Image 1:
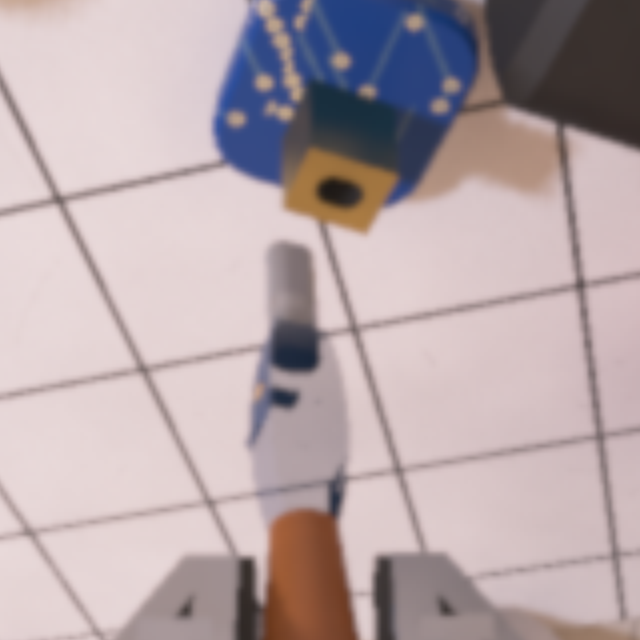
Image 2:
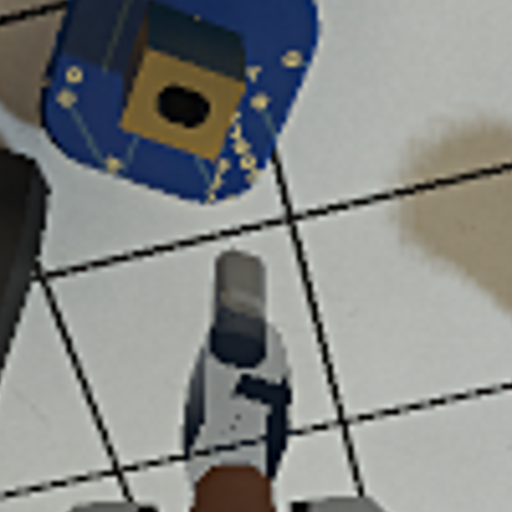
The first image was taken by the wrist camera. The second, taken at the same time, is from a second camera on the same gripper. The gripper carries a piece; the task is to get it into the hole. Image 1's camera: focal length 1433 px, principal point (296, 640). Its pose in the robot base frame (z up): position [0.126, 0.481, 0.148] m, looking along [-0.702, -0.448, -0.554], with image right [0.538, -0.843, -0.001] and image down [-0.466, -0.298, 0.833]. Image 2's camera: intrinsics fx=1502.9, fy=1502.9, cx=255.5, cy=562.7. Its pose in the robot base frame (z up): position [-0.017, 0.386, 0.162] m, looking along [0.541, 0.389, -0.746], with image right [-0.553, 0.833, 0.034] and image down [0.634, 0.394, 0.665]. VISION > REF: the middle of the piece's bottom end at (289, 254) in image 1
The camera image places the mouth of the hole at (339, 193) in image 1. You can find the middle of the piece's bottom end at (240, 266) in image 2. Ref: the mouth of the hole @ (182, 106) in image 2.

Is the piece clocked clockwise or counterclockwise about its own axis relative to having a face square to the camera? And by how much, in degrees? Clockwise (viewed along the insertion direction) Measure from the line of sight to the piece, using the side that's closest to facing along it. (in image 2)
clockwise, 18 degrees
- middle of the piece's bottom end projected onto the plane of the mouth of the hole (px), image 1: (289, 135)
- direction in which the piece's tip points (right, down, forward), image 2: [0.01, -0.66, 0.75]
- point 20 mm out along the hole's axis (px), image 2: (181, 202)
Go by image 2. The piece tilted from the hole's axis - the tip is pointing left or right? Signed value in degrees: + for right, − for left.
+2
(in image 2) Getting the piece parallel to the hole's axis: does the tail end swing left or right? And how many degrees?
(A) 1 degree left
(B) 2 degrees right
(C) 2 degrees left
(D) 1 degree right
B
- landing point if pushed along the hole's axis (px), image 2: (235, 174)
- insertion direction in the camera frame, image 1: [0.00, -0.83, 0.55]
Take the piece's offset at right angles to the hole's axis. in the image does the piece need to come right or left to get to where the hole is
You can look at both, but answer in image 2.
left
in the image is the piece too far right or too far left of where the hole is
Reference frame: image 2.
too far right
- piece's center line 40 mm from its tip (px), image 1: (307, 582)
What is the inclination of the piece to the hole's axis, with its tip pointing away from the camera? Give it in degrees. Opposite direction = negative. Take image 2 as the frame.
0
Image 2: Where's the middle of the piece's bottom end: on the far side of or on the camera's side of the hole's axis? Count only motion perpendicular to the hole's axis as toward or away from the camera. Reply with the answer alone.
far side
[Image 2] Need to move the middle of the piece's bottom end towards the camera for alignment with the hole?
yes
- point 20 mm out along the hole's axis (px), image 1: (342, 320)
